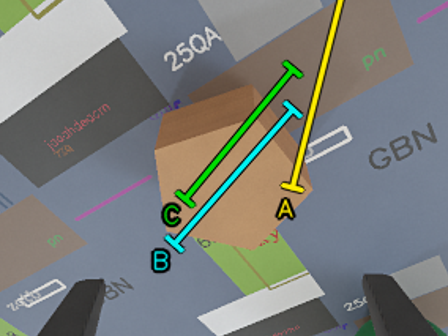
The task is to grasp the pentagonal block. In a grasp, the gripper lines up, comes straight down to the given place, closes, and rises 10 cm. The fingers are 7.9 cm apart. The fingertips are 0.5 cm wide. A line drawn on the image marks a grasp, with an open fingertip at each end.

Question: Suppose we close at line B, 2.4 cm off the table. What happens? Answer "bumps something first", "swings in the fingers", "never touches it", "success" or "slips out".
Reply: success
